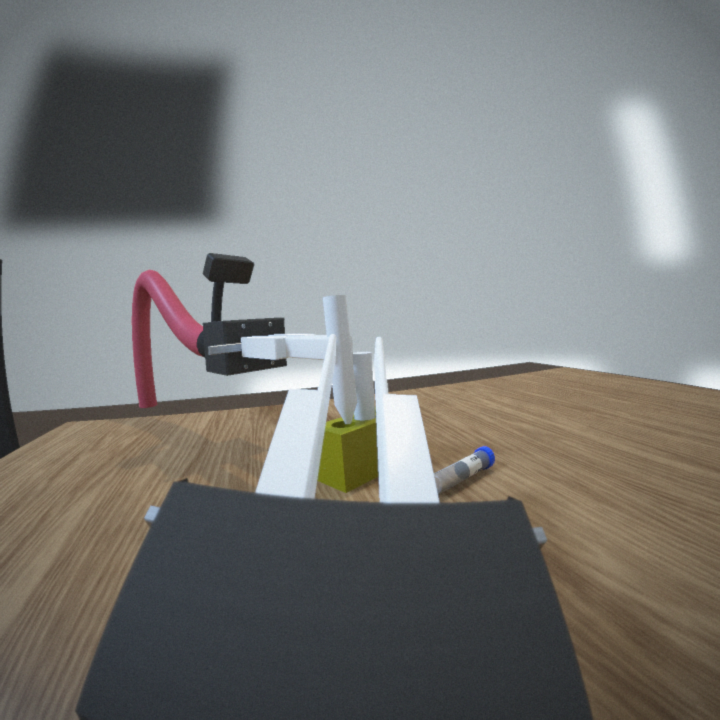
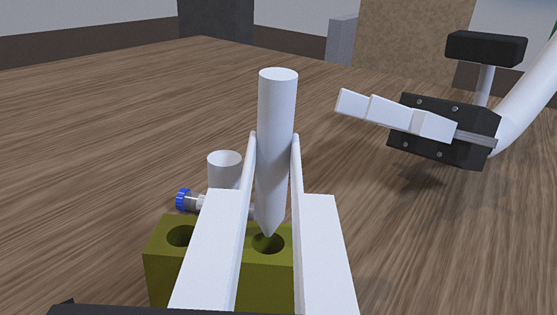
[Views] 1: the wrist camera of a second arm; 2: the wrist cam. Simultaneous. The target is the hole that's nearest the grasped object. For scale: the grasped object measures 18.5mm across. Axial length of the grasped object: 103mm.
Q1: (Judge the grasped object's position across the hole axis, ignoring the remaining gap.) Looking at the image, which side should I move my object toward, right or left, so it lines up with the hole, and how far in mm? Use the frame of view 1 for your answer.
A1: Left, 4 mm

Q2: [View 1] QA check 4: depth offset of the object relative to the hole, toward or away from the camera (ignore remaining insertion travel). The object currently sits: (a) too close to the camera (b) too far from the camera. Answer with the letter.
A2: a

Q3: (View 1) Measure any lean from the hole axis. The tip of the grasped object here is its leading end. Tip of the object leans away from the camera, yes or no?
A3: No

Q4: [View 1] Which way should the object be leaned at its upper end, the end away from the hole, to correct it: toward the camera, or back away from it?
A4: Toward the camera

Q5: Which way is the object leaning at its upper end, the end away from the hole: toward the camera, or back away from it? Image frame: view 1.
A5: Back away from it

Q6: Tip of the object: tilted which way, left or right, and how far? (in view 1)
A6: 2° to the right
